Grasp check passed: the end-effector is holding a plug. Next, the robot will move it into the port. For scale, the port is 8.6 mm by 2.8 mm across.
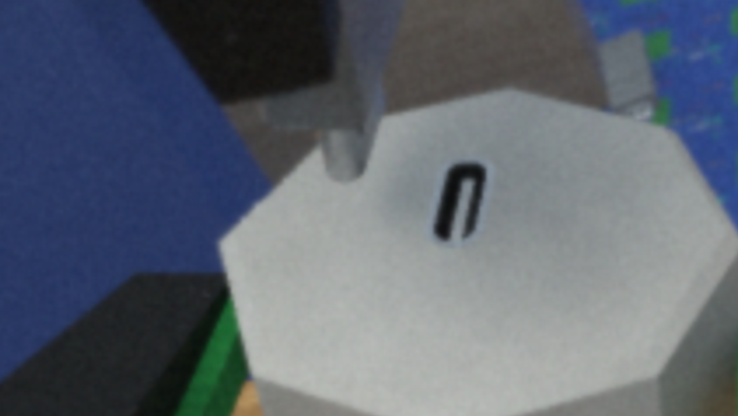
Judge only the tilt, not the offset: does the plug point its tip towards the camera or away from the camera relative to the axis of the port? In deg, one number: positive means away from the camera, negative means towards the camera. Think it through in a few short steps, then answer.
Tip at (357, 139)
10 mm back along its center line: (329, 24)
If it were straight, that would be at (331, 10)
The difference has a component of 12.2 px towards the camera
At about 8.62 px/mm, that's 12.2 / 8.62 = 1.4 mm
Its tail end leans asin(1.4 / 10) = 8° that way, so its tip points away from the camera
So: 8
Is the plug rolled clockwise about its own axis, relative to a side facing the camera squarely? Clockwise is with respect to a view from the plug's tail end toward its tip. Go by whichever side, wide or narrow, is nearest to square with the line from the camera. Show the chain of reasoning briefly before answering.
Across its tip, its midline runs from (338, 138) to (375, 140)
Square to the camera, that would run from (338, 144) to (376, 135)
So it's rolled about 22° clockwise
So: yes
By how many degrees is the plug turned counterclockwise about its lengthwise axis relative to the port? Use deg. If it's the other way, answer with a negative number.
-4
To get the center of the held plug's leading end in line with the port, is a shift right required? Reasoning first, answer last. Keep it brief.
Tip at (357, 139), port at (460, 201)
Gap along the axis ≈ 5.3 mm
Pushed straight in, it lands at (369, 202)
Its miss has a component of 90.0 px left
Scale that way ≈ 15.03 px/mm
Offset = 90.0 / 15.03 = 6.0 mm
So: yes
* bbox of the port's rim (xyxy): [433, 162, 486, 241]
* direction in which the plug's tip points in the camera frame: [-0.02, 0.67, 0.75]
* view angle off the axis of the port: 52°
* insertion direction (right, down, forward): [0.00, 0.76, 0.64]
